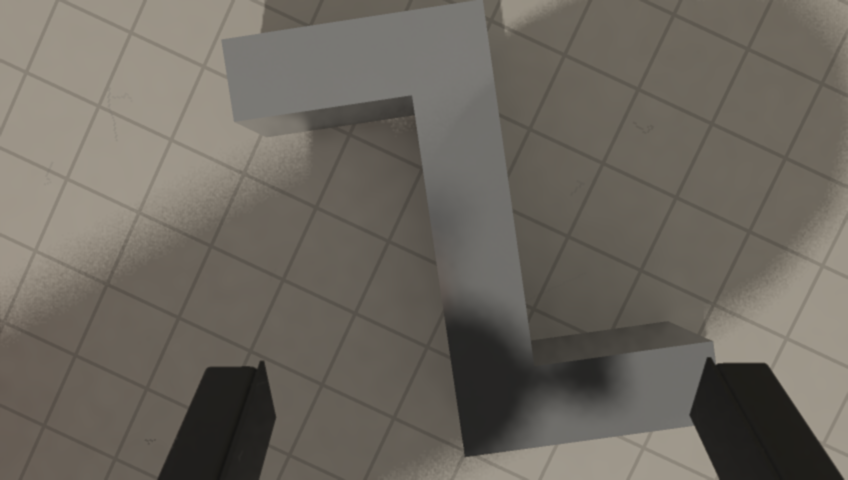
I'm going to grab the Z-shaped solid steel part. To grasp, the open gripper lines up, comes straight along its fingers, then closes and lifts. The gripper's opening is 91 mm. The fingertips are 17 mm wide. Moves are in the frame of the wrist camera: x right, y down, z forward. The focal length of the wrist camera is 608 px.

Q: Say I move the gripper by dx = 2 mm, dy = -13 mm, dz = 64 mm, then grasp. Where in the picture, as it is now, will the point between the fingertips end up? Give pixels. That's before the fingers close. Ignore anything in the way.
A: (470, 299)

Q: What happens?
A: A finger hits the Z-shaped solid steel part on the way in.

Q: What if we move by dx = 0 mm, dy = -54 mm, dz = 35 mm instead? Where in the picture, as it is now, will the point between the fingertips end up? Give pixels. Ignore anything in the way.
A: (470, 159)

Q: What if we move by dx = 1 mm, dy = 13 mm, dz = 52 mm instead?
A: (468, 389)
